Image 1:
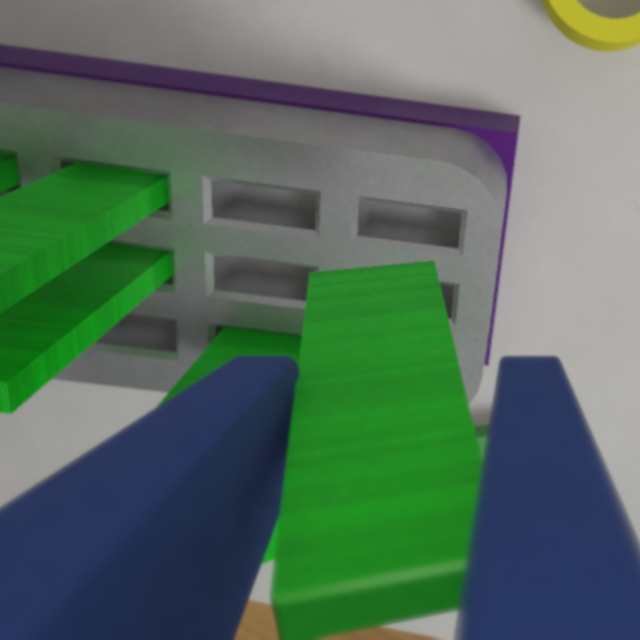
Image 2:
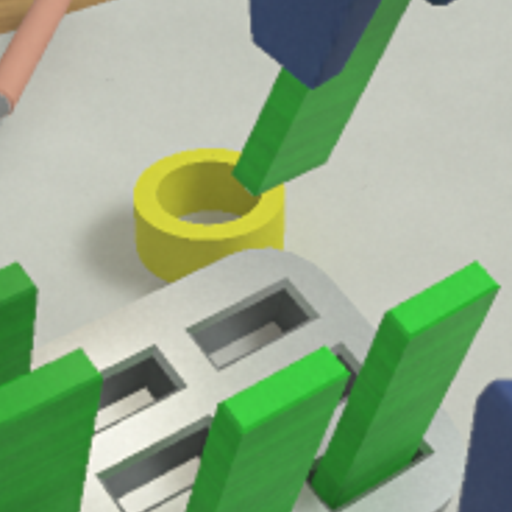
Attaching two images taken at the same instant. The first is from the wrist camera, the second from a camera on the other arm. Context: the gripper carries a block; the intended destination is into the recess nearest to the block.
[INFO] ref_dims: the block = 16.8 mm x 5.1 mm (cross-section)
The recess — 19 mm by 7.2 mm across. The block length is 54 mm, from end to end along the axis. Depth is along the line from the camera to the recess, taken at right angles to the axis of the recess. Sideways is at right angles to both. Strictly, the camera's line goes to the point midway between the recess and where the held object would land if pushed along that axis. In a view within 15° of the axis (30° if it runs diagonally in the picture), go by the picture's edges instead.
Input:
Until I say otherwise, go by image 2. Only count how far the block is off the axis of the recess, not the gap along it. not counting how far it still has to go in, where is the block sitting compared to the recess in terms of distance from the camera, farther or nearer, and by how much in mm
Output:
farther, 3.3 mm
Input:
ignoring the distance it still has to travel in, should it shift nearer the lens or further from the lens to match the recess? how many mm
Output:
nearer the lens, 3.3 mm
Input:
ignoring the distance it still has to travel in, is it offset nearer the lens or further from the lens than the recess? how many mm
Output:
further from the lens, 3.3 mm
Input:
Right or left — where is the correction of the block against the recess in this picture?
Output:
Right
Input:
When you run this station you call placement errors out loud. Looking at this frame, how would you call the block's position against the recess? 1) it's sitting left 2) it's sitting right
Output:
1
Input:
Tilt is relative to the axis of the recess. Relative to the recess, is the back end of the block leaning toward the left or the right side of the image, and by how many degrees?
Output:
Toward the right side, 9 degrees
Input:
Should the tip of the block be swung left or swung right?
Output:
It should be swung right.
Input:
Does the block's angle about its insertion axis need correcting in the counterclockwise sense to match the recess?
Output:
No.
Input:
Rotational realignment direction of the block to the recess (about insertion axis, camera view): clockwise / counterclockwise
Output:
clockwise
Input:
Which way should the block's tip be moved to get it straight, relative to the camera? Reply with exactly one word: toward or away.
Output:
away
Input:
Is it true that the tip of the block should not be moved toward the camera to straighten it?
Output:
Yes
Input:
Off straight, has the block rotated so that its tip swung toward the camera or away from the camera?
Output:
Toward the camera
